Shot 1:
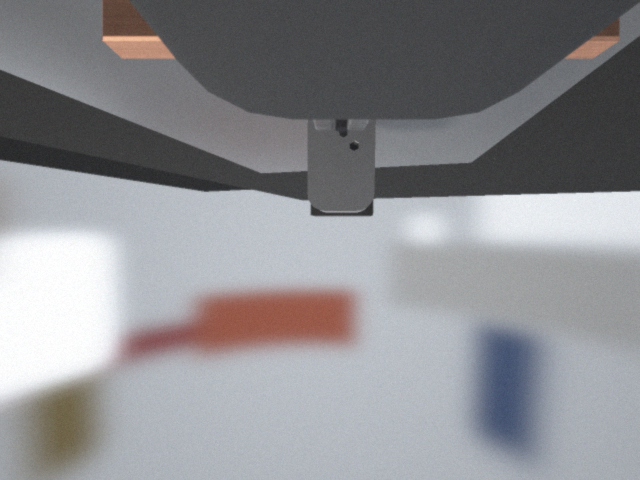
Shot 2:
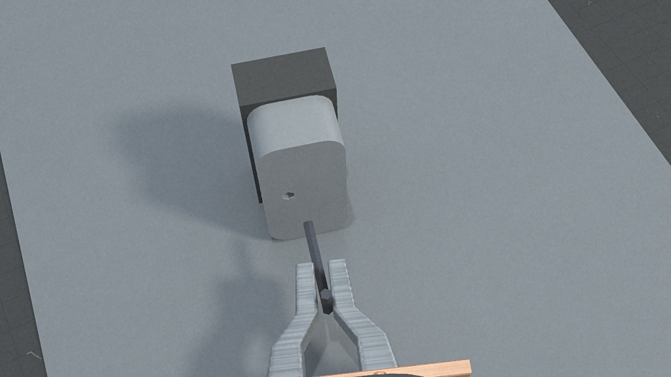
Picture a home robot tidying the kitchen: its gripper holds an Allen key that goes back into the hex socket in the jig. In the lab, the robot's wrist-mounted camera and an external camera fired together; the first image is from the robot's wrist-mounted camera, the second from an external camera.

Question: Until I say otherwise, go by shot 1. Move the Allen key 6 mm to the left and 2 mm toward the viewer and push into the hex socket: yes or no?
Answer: No. That move goes the wrong way. Move the Allen key 6 mm to the right and 2 mm toward the viewer. Then push it straight in.
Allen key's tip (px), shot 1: (343, 133)
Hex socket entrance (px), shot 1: (354, 145)
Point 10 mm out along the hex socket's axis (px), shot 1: (354, 139)
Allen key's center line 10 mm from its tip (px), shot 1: (343, 124)
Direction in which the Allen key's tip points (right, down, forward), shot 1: [0.11, -0.03, 0.99]
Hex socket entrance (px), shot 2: (288, 195)
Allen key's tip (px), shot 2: (307, 222)
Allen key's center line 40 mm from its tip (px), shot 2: (327, 306)
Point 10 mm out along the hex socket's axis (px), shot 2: (292, 214)
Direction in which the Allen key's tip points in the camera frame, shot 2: [-0.22, -0.84, 0.50]
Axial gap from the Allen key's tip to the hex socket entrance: 14 mm
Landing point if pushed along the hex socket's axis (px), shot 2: (301, 195)
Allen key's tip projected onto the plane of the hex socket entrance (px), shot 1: (344, 142)
